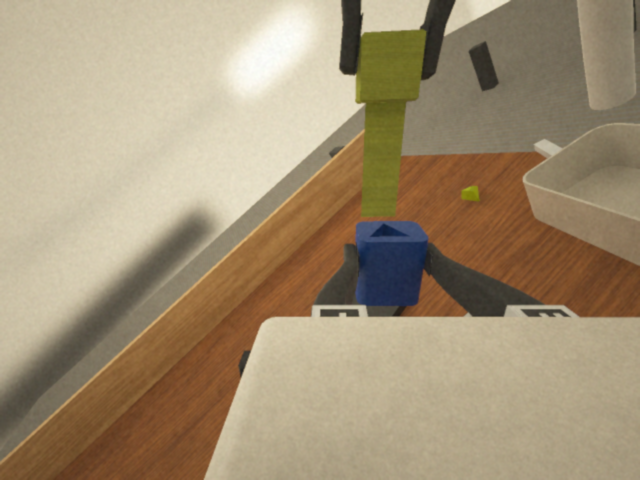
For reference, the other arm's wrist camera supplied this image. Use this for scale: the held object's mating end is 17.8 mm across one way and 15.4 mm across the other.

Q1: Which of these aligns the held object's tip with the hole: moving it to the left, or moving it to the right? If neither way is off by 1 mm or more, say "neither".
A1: right

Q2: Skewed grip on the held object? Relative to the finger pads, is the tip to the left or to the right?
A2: right
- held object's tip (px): (376, 213)
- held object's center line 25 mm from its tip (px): (379, 166)
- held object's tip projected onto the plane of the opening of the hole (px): (375, 231)
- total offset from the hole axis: 6.6 mm
